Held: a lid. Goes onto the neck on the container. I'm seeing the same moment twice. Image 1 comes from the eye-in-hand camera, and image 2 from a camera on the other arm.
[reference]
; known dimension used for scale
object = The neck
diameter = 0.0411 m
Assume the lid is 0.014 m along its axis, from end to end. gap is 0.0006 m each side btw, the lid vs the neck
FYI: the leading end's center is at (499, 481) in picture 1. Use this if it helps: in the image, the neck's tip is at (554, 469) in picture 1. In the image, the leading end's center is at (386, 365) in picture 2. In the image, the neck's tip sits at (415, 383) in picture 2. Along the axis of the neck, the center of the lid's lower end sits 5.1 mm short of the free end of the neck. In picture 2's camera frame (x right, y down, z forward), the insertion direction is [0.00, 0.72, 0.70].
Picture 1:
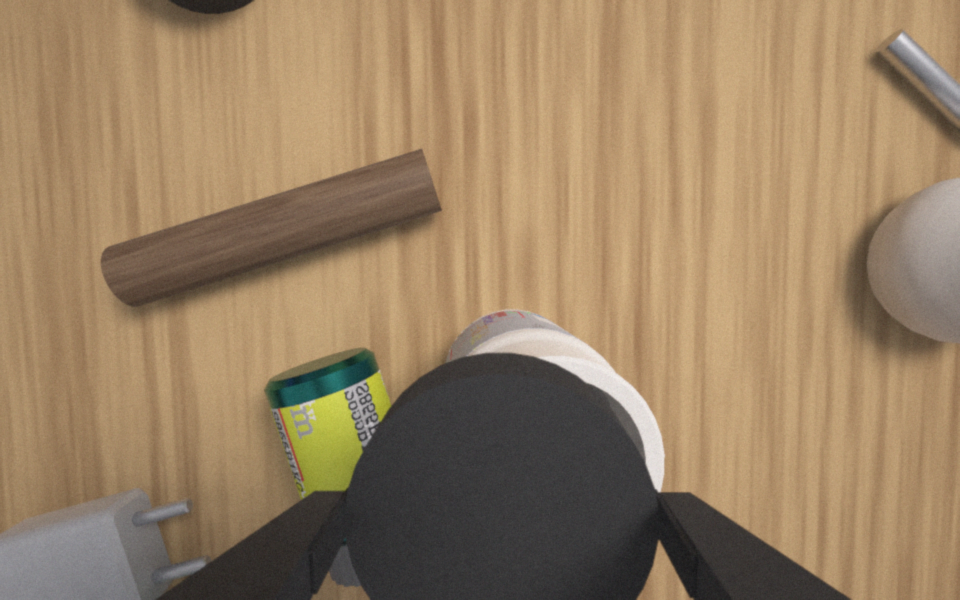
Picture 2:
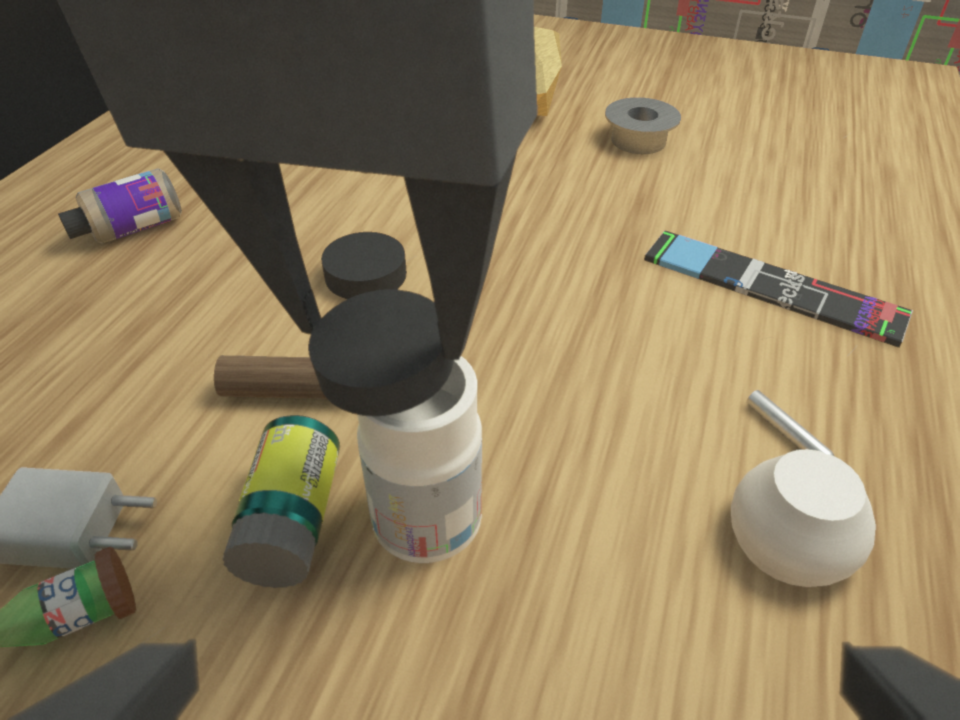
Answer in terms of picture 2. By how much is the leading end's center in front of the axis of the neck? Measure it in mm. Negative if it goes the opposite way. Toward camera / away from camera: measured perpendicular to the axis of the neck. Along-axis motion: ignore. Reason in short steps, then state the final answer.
Picture 2: leading end at (386, 365), neck at (415, 383)
Picture 1: leading end at (499, 481), neck at (554, 469)
Let g be the gap along the axis, d the offset away from picture 2's camera, and s the offset to the right in picture 2
s ≈ -9.0 mm
In picture 2 it looks 7.0 mm out along the axis: 0.7 g + 0.71 d + 0.02 s = 7.0
In picture 1 it looks -1.9 mm out along the axis: 0.42 g - 0.91 d - 0.05 s = -1.9
Solving: g = 5.2 mm, d = 5.0 mm
Answer: -5.0

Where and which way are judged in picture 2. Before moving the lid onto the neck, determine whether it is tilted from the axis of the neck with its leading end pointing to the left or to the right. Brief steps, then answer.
Leading end at (386, 365)
10 mm back along its center line: (380, 343)
If it were straight, that would be at (383, 342)
The difference has a component of 2.9 px to the left
At about 3.13 px/mm, that's 2.9 / 3.13 = 0.9 mm
Its tail end leans asin(0.9 / 10) = 5° that way, so its leading end points to the right
Answer: right

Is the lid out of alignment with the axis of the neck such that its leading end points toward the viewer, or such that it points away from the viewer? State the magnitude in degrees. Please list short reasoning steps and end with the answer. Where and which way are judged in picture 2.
If it were straight, the lid would be seen about 46° from end-on
It's seen about 46° from end-on
Its tail end leans 46 - 46 = 0°
Answer: 0°

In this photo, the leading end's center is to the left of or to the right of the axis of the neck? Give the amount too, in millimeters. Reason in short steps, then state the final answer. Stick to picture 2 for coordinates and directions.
Leading end at (386, 365), neck at (415, 383)
Gap along the axis ≈ 5.1 mm
Pushed straight on, it lands at (387, 376)
Its miss has a component of 27.1 px to the left
Scale that way ≈ 3.0 px/mm
Offset = 27.1 / 3.0 = 9.0 mm
Answer: left, 9.0 mm
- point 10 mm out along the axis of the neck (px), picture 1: (565, 494)
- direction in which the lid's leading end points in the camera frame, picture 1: [0.03, -0.13, 0.99]
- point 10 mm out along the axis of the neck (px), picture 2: (413, 361)
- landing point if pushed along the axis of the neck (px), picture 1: (497, 469)
